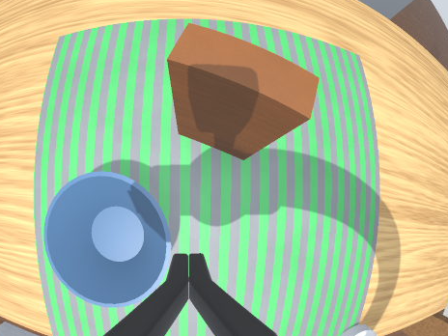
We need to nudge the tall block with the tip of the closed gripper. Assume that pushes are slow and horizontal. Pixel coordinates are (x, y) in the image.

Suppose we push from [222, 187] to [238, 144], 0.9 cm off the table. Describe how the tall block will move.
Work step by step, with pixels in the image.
In the image, it goes mostly up.
The center of mass is at [226, 111]. Projected to the push's height, it's at [217, 132].
The push's line passes right of the center of mass.
Pushing up, right of the center of mass, turns it counterclockwise.
Answer: It slides, and turns counterclockwise by about 25° (seen from above).
